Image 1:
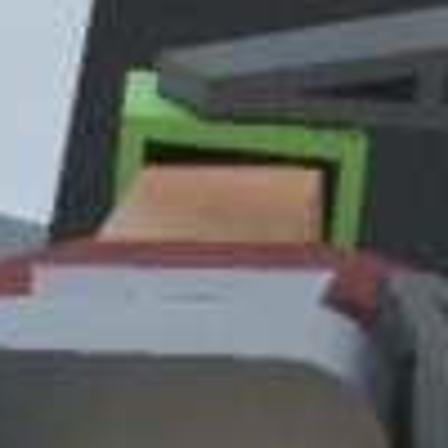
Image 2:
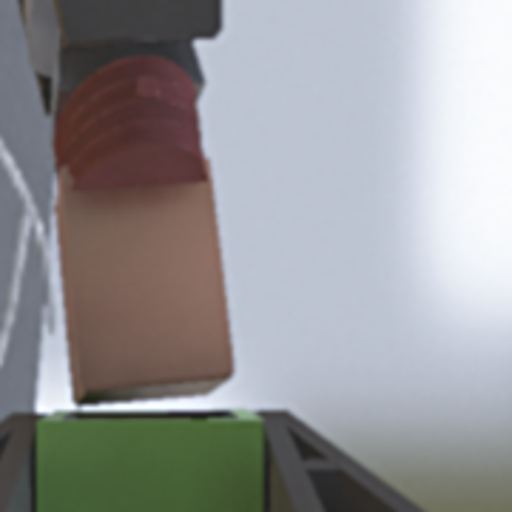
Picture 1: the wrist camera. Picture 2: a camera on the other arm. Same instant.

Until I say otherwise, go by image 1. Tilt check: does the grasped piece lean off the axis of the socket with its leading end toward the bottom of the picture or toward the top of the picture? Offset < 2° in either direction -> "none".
up
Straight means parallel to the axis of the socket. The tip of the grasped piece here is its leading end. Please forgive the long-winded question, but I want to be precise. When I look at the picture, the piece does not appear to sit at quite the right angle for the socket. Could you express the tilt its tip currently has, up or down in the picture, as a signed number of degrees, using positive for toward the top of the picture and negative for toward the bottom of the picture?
+4°
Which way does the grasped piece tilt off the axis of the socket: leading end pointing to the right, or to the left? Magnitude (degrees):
right, 9°
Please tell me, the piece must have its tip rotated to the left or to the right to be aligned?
To the left.
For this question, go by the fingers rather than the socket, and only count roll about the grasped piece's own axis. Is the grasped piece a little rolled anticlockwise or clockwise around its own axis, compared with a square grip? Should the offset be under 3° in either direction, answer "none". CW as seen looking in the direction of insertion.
none
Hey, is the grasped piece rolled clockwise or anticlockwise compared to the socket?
anticlockwise
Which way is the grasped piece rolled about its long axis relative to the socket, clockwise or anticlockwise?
anticlockwise
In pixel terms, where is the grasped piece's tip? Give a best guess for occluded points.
(233,251)
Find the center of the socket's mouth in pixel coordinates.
(231,246)
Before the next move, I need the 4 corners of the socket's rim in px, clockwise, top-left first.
(151,148), (332,167), (310,342), (132,324)
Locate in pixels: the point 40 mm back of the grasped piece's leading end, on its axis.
(175,395)
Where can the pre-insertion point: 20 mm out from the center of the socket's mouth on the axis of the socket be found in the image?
(240,293)
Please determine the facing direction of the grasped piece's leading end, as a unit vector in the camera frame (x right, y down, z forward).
[0.19, -0.18, 0.97]
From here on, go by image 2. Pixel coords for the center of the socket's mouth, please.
(149,414)
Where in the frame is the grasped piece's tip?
(150,394)
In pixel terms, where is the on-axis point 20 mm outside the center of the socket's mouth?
(148,246)
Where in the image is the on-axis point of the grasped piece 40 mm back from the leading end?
(117,77)
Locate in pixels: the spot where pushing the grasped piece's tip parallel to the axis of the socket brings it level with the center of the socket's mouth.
(150,414)
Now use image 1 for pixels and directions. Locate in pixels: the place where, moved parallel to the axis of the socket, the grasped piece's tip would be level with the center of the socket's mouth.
(233,246)
